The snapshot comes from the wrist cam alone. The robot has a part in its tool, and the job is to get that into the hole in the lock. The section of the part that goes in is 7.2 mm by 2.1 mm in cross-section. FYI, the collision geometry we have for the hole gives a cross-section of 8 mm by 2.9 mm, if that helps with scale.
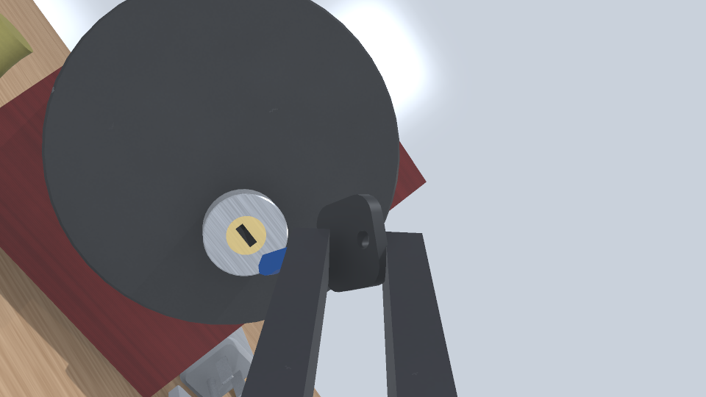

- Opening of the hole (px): (246, 235)
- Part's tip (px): (262, 269)
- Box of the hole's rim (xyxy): [235, 223, 257, 247]
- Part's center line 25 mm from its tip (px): (312, 254)
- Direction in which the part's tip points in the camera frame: [-0.62, 0.24, 0.75]
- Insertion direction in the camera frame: [-0.26, -0.13, 0.96]

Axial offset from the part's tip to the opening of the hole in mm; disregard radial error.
Hard to tell from nearly end-on: about 21 to 41 mm. A look from the side would settle it.

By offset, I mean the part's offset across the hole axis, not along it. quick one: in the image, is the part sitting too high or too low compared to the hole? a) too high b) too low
b

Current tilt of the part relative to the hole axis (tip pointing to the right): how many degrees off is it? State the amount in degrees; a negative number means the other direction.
-24.1

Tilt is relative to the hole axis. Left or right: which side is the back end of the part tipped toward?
Right

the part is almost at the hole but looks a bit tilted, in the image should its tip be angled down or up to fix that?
its tip should be angled up.

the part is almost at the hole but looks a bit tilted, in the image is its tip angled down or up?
its tip is angled down.

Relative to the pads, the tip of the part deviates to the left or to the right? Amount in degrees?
37.9 deg left

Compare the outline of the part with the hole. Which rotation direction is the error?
Clockwise

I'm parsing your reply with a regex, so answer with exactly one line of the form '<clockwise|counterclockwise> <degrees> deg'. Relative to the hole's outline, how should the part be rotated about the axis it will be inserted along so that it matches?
counterclockwise 35.9 deg
